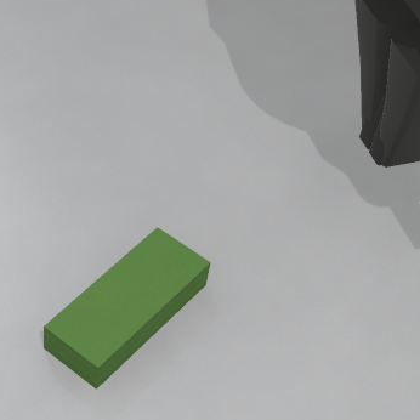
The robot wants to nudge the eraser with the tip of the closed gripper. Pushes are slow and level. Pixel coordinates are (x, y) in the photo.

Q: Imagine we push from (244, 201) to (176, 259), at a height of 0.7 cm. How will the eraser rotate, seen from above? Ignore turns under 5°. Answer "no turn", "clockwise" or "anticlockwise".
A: no turn
